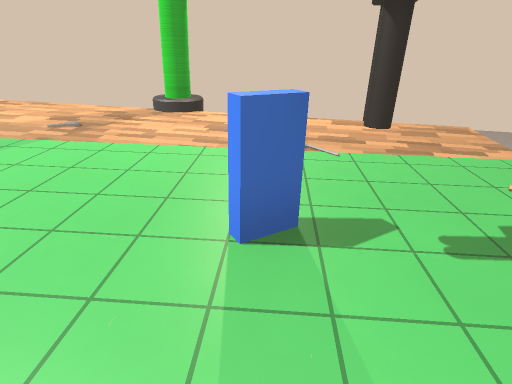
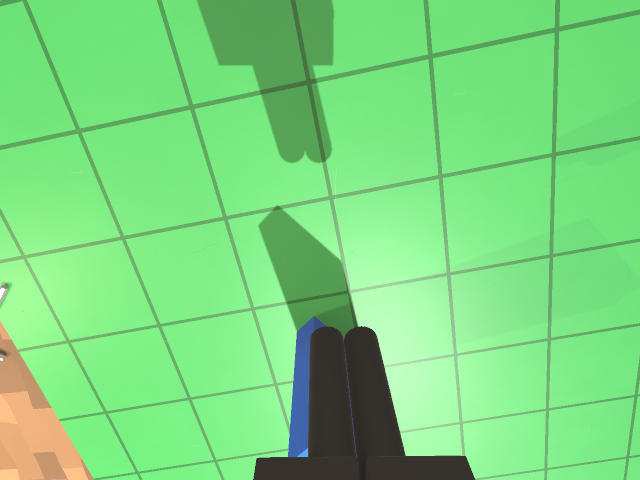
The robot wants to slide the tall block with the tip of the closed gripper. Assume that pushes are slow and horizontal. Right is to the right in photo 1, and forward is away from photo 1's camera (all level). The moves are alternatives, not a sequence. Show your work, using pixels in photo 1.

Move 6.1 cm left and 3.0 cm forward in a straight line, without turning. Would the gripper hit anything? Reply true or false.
Path of the gripper's tip: [376, 123] to [254, 110]
Height above the table: 7.1 cm to 7.1 cm
After 3.1 cm, a finger hits the tall block at [306, 114].
Answer: true

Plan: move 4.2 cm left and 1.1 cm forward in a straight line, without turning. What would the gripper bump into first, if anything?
Path of the gripper's tip: [376, 123] to [289, 117]
Height above the table: 7.1 cm to 7.1 cm
After 3.2 cm, a finger hits the tall block at [306, 92].
Answer: The tall block
